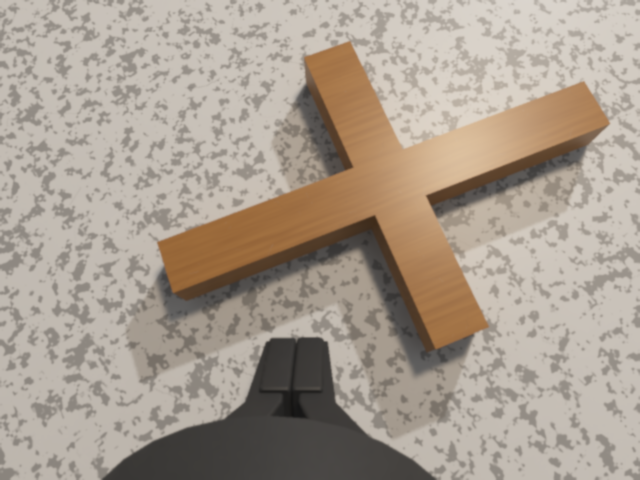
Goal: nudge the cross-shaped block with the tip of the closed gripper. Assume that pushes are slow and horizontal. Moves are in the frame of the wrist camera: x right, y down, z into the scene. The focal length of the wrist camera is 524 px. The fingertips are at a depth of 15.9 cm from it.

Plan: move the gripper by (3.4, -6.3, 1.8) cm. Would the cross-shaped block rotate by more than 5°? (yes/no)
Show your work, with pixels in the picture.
The push goes from (297, 361) to (401, 160).
In the picture, it goes mostly up.
The center of mass is at (386, 190).
The push's line passes through the center of mass.
Pushing up, through the center of mass, slides it with almost no turn.
Answer: no

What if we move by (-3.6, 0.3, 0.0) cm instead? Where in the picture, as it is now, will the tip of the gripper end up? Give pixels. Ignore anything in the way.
(178, 371)
